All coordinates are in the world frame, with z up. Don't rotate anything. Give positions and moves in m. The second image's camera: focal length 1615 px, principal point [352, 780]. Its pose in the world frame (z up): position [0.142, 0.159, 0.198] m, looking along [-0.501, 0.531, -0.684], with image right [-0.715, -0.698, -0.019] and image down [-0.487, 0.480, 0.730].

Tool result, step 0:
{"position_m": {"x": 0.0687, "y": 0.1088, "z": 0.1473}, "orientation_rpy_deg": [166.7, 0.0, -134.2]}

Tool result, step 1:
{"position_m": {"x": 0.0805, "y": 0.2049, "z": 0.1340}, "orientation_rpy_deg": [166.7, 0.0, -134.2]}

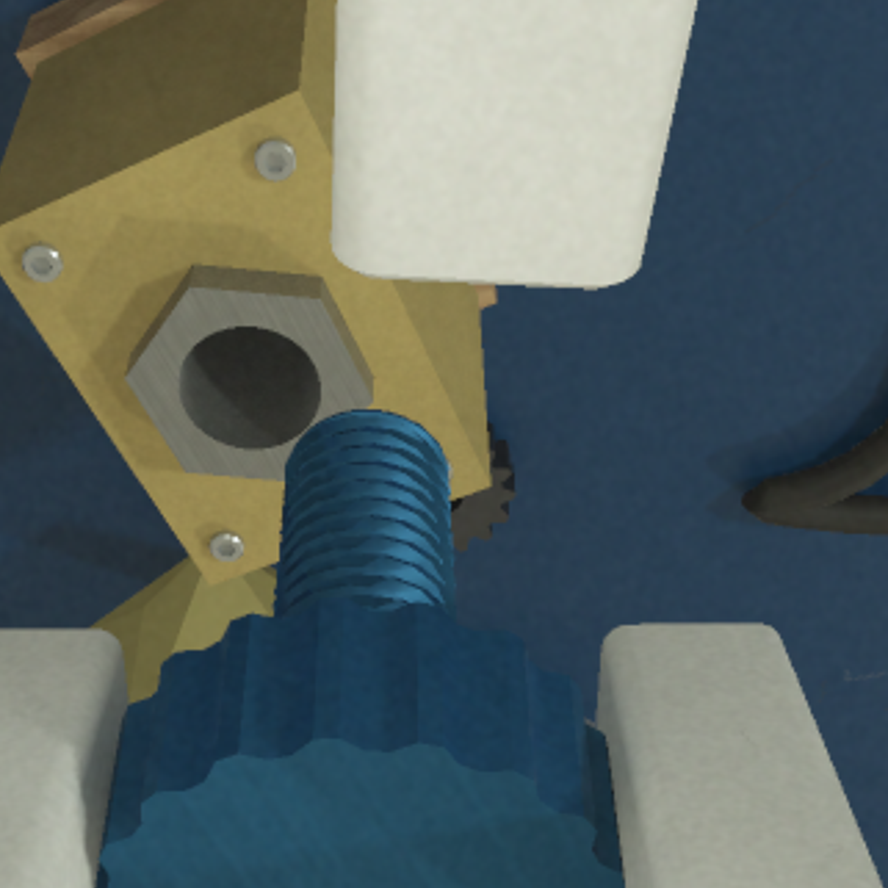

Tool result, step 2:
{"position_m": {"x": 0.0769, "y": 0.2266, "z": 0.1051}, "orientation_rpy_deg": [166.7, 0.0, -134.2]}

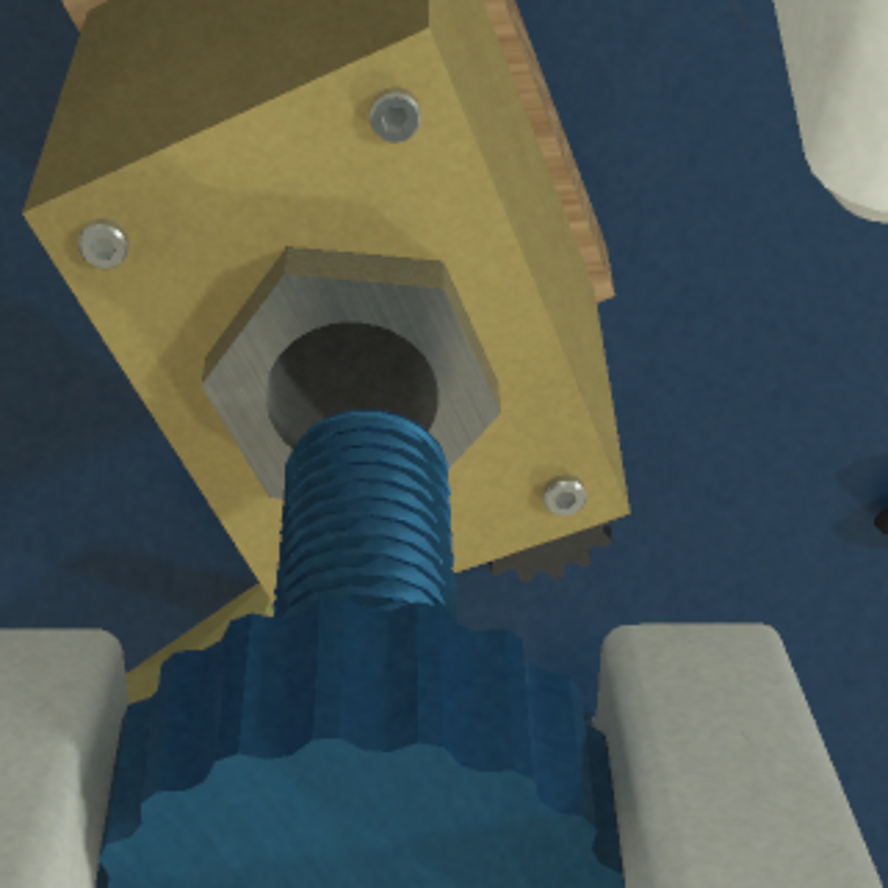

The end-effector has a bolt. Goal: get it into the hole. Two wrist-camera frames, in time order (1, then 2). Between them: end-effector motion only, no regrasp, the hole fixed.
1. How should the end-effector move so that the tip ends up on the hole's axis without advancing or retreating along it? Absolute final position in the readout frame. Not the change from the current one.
{"x": 0.0798, "y": 0.2260, "z": 0.1051}
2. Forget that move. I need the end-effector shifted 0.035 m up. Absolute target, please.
{"x": 0.0769, "y": 0.2266, "z": 0.1401}
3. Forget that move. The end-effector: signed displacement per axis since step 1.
{"x": -0.0036, "y": 0.0217, "z": -0.0289}
